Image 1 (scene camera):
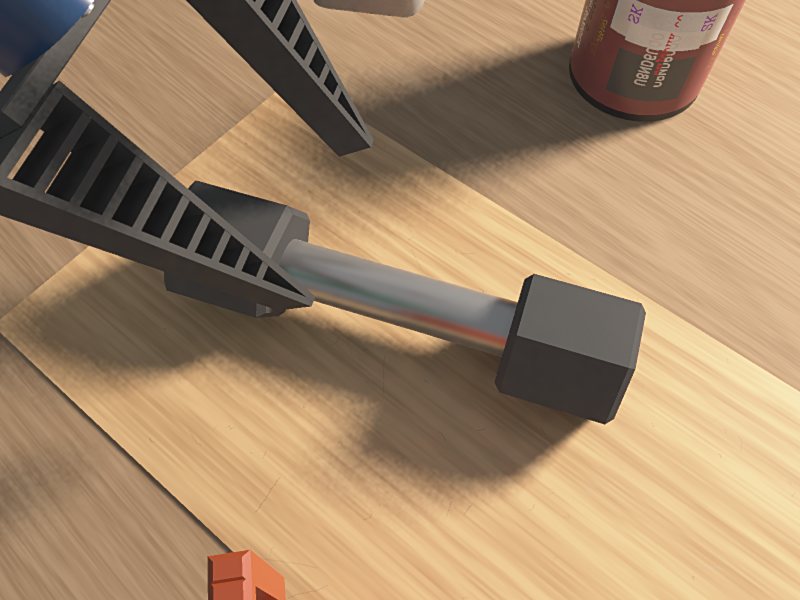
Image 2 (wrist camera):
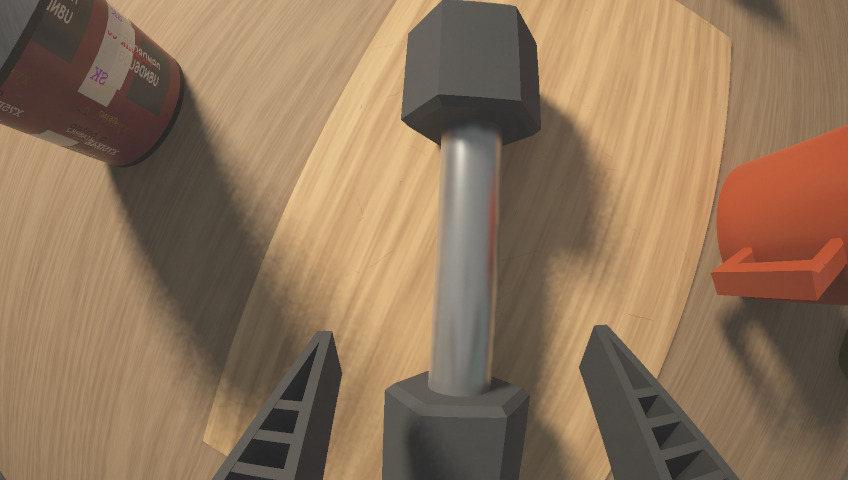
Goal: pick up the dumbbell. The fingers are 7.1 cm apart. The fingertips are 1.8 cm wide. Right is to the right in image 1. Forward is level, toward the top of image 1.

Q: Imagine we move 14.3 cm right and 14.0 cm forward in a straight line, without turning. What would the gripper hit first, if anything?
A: The can
